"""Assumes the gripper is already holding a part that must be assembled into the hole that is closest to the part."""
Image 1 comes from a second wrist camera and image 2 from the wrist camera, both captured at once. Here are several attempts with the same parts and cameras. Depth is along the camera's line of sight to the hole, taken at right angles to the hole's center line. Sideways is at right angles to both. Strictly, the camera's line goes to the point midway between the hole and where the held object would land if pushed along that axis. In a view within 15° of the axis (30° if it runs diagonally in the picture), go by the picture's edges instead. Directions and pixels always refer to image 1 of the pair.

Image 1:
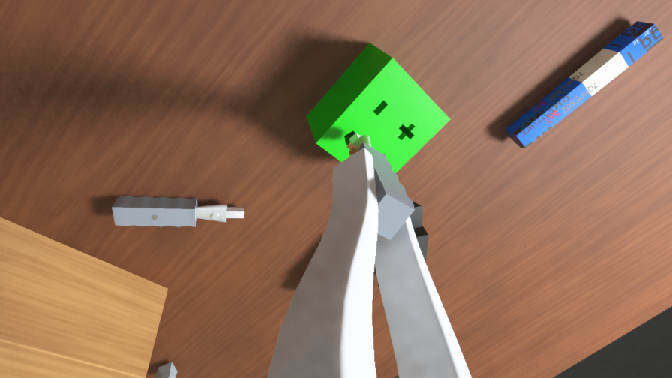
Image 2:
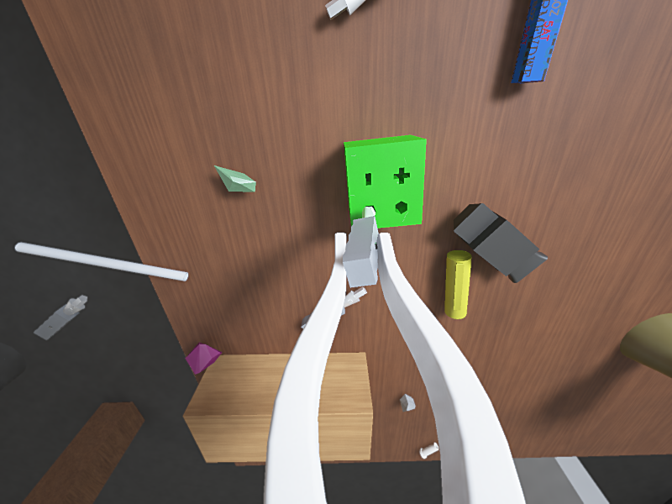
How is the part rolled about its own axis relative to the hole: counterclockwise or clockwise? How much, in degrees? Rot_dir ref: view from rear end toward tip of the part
counterclockwise, 10°

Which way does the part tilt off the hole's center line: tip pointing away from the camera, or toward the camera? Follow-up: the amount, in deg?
away, 9°

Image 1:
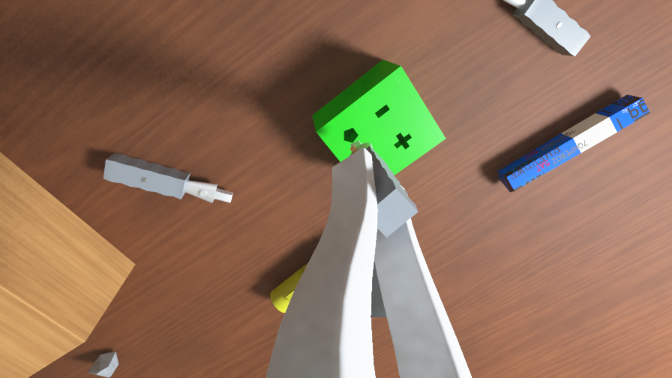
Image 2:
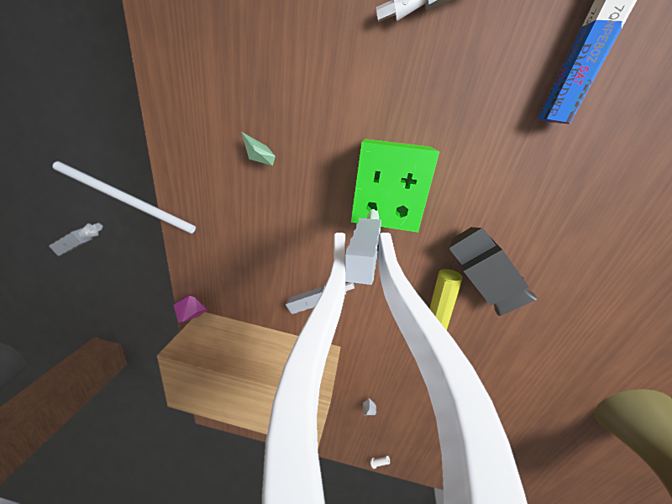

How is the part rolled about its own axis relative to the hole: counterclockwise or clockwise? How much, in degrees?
counterclockwise, 6°

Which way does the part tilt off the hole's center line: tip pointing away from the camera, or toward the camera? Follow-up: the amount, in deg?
away, 3°

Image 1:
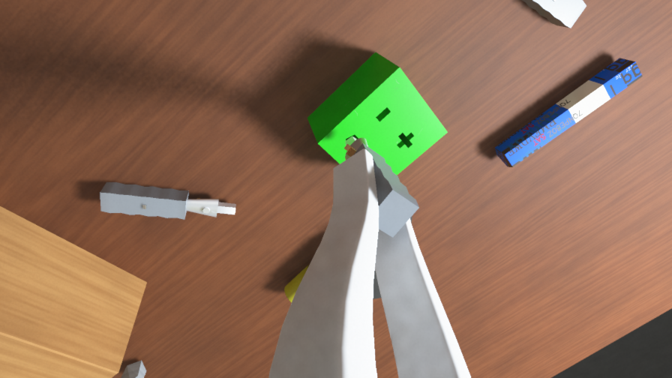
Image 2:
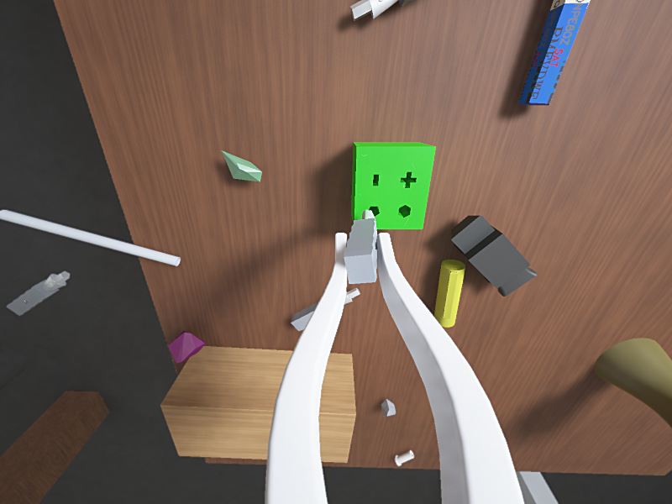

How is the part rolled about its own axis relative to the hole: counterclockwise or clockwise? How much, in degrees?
counterclockwise, 11°

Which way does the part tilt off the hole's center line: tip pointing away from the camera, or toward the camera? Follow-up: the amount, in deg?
away, 9°

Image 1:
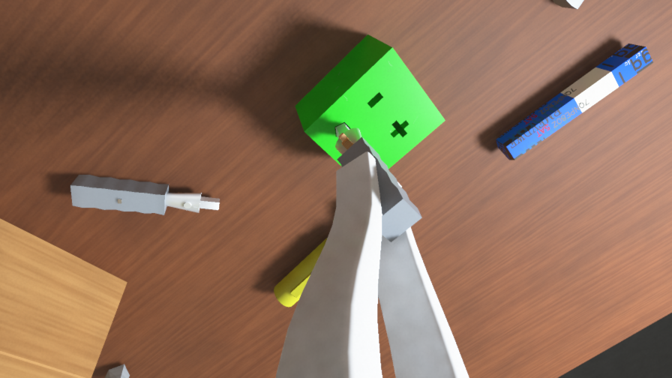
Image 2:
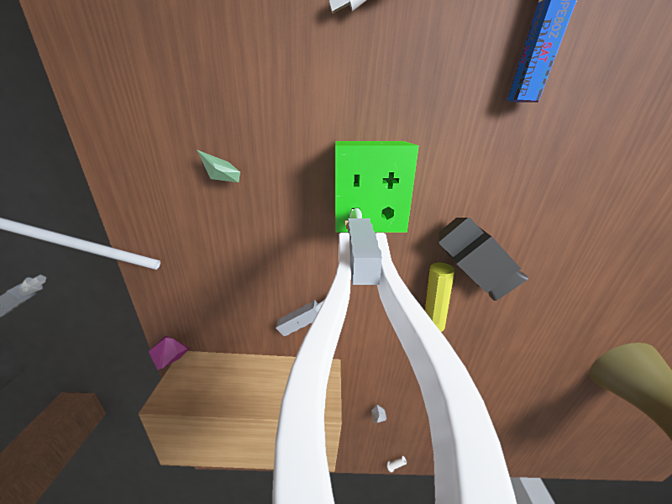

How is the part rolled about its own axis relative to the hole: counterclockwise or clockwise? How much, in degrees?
0°

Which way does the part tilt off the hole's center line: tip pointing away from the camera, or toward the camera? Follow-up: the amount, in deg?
0°
